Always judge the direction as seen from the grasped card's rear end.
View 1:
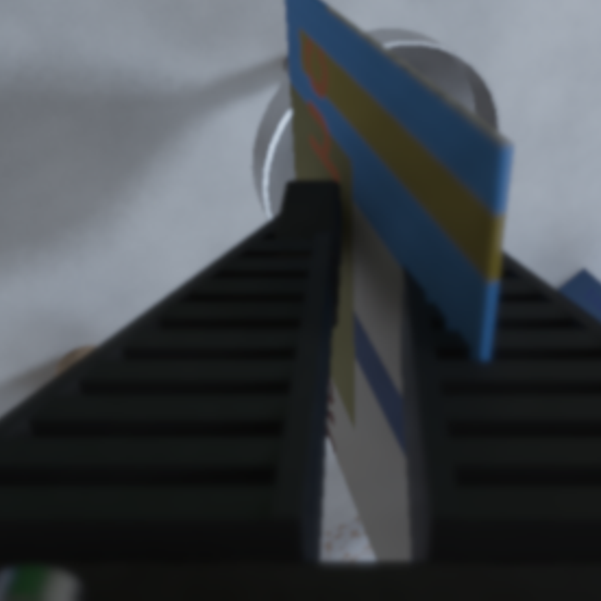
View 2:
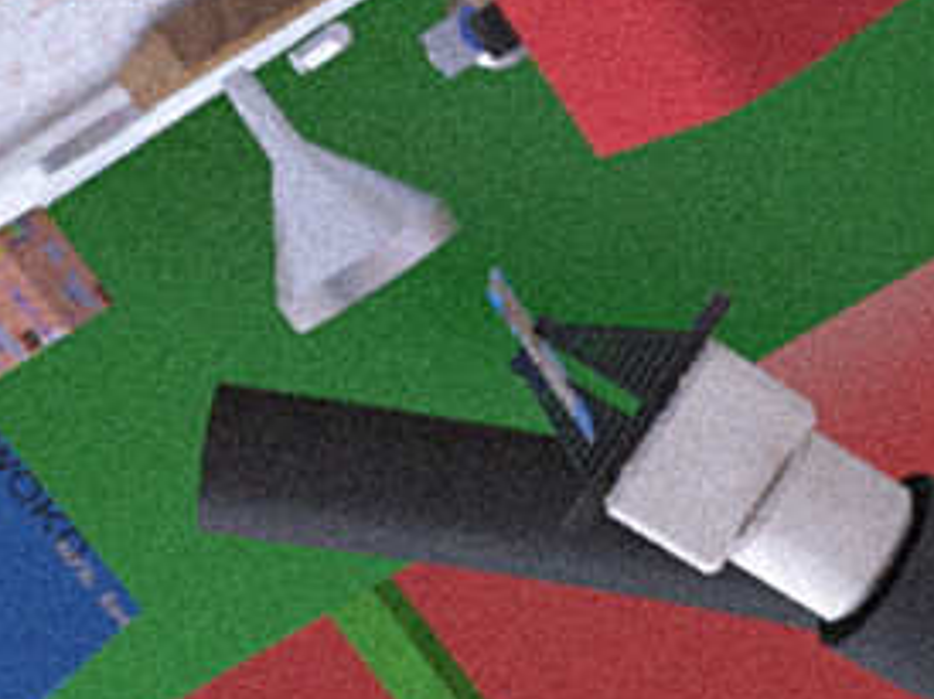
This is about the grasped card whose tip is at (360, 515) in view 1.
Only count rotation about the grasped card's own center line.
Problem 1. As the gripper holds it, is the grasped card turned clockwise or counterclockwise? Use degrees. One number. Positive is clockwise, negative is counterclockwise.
-24

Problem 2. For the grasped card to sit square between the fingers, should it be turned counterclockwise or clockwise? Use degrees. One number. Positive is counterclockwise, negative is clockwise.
-24
